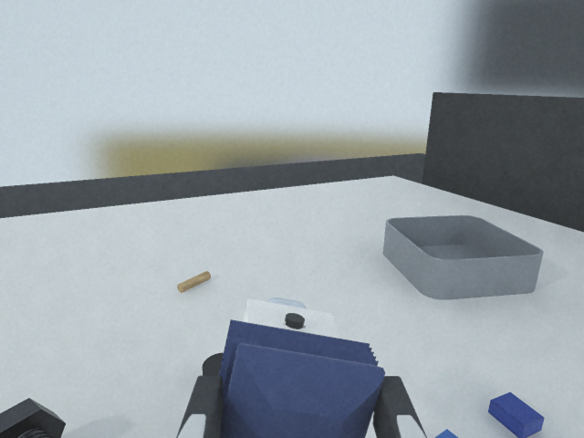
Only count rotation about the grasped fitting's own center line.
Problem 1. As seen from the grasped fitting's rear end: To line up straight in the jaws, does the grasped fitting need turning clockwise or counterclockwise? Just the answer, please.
Counterclockwise
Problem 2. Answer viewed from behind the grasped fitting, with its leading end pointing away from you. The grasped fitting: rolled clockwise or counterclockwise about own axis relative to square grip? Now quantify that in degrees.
12.4° clockwise
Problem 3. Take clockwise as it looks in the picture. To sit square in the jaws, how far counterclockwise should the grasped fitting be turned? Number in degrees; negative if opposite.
12.4
